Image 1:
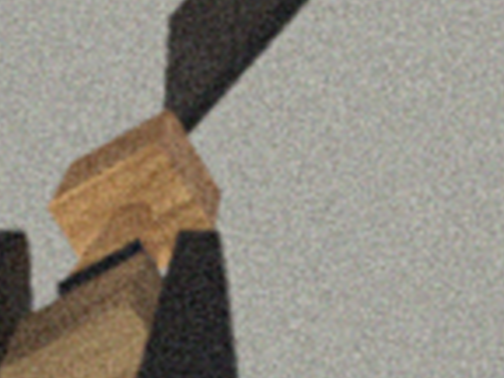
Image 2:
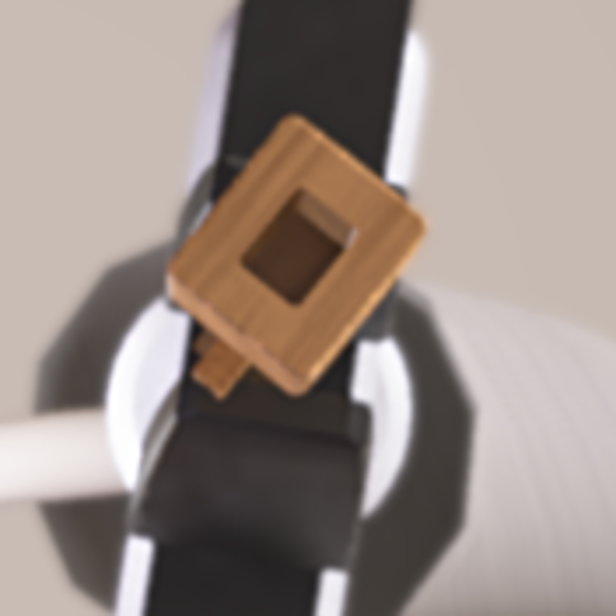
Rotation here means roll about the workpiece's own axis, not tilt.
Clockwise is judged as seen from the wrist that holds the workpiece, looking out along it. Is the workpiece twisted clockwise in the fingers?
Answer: no
